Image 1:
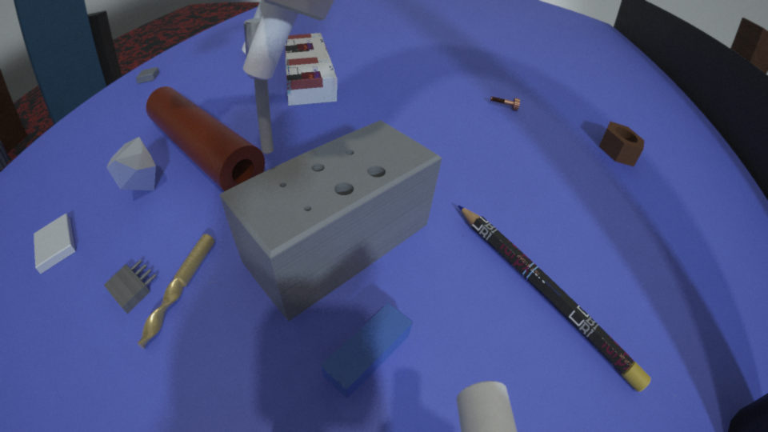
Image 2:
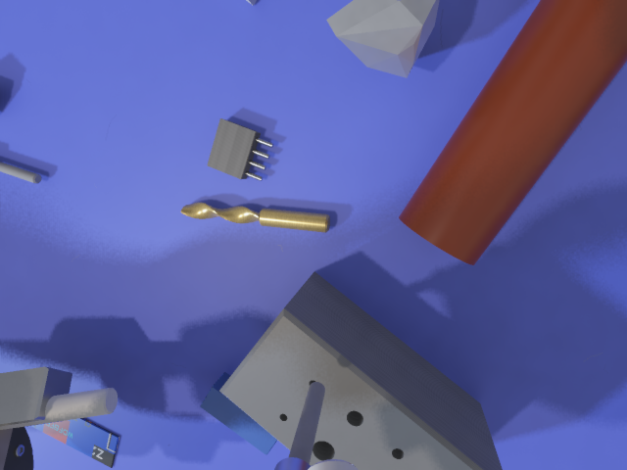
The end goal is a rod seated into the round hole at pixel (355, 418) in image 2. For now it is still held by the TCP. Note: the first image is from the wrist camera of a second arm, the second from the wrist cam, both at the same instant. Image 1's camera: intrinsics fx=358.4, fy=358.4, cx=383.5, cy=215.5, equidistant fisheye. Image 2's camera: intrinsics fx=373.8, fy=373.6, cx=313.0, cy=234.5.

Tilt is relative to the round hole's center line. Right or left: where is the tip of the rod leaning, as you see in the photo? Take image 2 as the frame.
left
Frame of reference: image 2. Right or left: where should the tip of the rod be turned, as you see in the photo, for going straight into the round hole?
right
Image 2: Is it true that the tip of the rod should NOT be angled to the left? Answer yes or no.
yes
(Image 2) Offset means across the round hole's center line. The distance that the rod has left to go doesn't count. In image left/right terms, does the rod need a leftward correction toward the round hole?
No
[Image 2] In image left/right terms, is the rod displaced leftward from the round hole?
Yes
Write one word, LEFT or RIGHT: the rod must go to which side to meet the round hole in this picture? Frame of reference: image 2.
RIGHT
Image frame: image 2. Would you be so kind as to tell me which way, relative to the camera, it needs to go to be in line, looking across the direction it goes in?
Away from the camera
